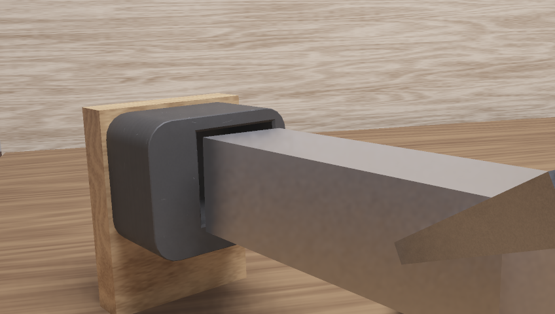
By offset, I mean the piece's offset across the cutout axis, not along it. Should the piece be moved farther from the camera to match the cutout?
Yes

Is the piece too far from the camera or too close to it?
Too close to the camera, by 5.8 mm.

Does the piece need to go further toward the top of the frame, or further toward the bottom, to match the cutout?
Further toward the top
